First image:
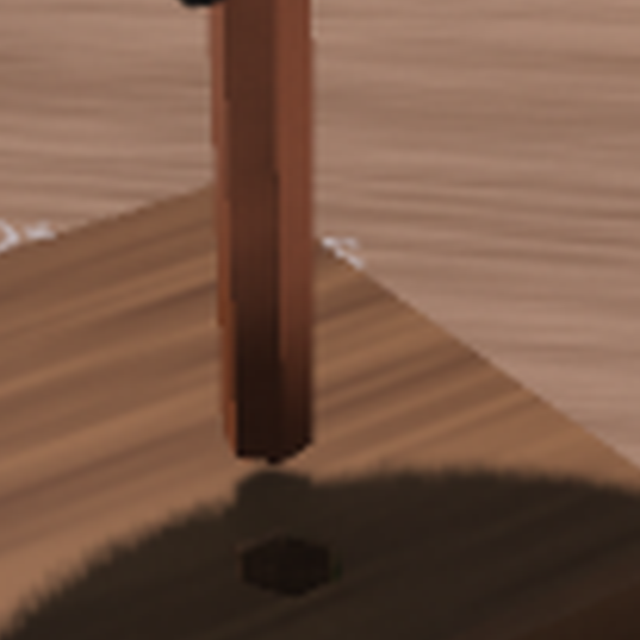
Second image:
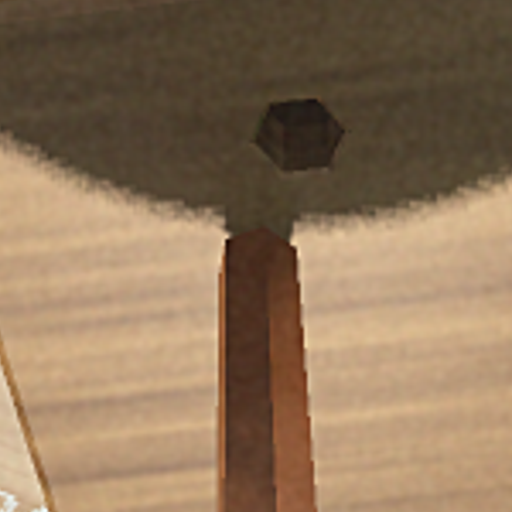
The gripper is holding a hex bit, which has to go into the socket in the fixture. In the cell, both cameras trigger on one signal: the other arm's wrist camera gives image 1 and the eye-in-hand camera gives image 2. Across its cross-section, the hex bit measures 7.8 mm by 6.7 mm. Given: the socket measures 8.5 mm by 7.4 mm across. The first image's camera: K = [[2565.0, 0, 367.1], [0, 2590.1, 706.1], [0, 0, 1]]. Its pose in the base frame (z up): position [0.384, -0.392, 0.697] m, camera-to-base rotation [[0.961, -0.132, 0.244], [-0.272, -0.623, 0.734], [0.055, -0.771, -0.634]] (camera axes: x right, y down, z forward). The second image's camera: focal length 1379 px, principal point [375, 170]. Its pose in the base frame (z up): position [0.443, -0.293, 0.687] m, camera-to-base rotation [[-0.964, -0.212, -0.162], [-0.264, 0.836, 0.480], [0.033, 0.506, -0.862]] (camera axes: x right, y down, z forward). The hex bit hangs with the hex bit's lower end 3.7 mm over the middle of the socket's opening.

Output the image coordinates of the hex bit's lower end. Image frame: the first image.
[268, 441]

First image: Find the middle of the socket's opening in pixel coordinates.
[287, 561]

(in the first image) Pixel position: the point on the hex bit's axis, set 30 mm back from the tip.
[261, 110]

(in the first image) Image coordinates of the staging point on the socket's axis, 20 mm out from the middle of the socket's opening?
[297, 345]

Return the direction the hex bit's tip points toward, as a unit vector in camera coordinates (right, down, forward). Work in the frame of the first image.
[-0.01, 0.75, 0.66]

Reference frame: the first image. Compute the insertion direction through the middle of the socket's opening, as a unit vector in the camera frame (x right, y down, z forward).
[-0.06, 0.77, 0.63]

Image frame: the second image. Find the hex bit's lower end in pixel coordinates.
[257, 257]

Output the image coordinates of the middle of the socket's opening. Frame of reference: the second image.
[299, 138]

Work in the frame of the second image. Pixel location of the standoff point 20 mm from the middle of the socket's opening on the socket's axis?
[295, 259]

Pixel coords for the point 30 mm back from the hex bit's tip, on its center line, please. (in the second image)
[264, 477]

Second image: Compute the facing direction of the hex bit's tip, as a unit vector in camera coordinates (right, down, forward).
[-0.09, -0.50, 0.86]

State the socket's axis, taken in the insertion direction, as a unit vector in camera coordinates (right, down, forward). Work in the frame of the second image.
[-0.03, -0.51, 0.86]

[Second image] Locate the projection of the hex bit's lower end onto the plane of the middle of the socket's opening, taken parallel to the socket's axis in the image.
[259, 236]

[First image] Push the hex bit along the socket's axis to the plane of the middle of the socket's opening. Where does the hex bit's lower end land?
[267, 479]

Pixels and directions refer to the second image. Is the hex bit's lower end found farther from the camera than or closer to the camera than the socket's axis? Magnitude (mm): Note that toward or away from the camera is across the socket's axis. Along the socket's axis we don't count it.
farther, 11.0 mm

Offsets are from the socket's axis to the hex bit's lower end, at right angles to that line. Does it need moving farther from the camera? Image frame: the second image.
No.

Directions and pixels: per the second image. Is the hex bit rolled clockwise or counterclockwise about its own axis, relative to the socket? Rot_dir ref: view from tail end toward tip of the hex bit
counterclockwise

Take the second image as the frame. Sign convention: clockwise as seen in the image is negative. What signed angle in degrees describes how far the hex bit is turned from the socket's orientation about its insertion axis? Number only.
11

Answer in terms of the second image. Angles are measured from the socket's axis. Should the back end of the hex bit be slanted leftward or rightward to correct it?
It should be slanted leftward.

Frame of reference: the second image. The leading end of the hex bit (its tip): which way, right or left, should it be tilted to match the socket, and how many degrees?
Right, 3°
